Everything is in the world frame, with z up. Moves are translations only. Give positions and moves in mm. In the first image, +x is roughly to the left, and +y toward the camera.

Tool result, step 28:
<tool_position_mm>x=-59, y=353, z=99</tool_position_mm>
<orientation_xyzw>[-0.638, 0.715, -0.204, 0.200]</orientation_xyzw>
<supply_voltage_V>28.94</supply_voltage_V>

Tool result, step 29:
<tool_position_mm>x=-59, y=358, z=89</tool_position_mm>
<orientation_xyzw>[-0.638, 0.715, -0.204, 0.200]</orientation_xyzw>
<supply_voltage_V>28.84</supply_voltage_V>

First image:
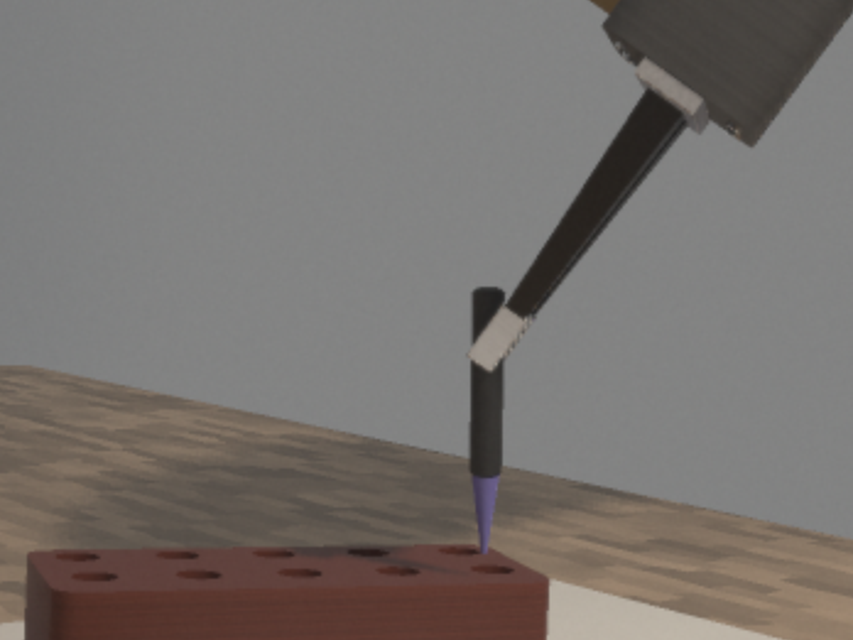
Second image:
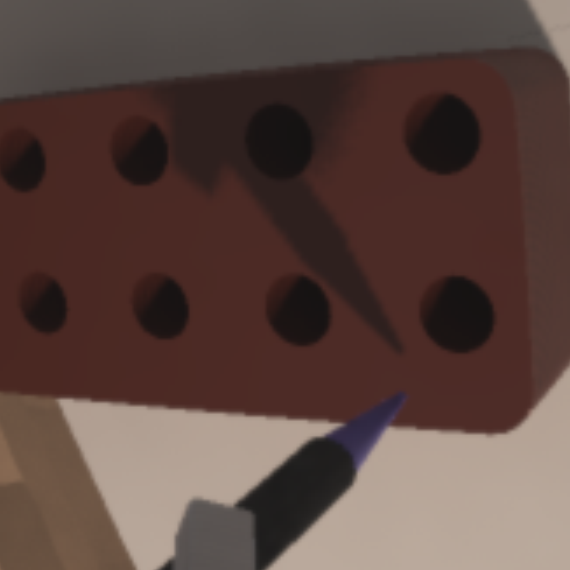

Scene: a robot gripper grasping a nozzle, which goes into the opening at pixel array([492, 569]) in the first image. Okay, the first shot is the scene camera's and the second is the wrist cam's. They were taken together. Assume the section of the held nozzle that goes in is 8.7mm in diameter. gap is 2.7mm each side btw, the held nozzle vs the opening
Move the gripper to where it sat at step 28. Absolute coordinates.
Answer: x=-59, y=353, z=99
